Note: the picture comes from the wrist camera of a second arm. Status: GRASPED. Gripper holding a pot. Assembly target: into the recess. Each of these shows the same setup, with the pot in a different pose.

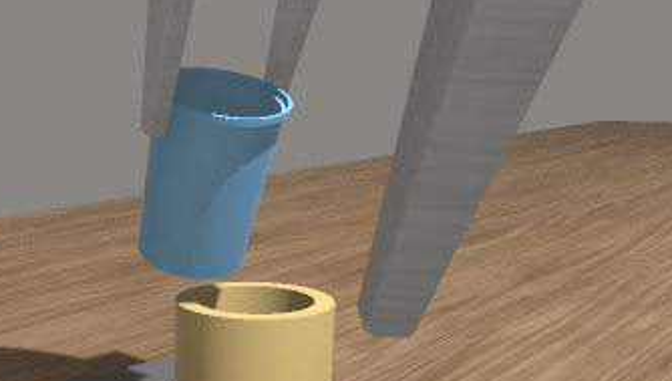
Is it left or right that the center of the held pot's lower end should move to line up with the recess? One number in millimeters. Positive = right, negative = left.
19.4

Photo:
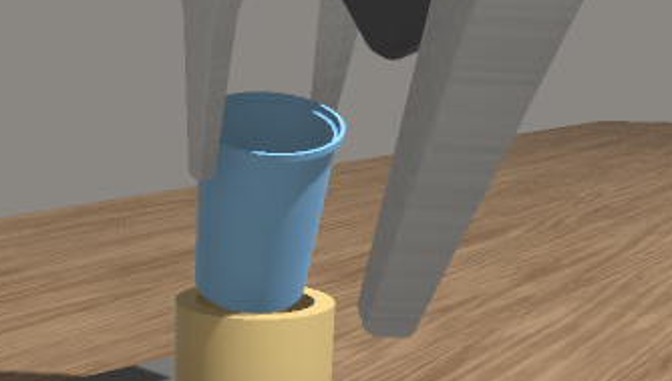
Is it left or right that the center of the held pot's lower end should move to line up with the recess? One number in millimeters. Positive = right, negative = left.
1.5
